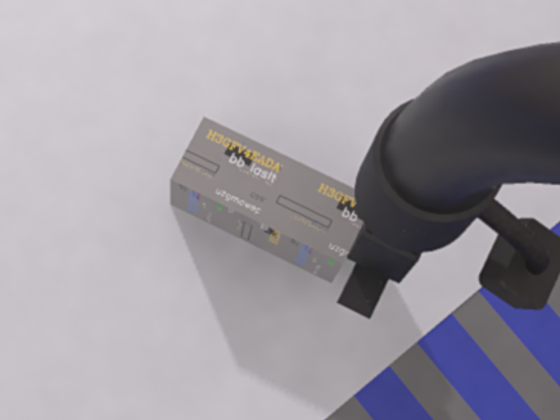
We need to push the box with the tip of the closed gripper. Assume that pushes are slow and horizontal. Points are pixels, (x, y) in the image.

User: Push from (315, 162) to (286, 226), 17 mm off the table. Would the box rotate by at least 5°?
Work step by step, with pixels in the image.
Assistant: In the image, it goes mostly down.
The center of mass is at (268, 201). Projected to the push's height, it's at (267, 206).
The push's line passes right of the center of mass.
Pushing down, right of the center of mass, turns it clockwise.
Answer: Yes
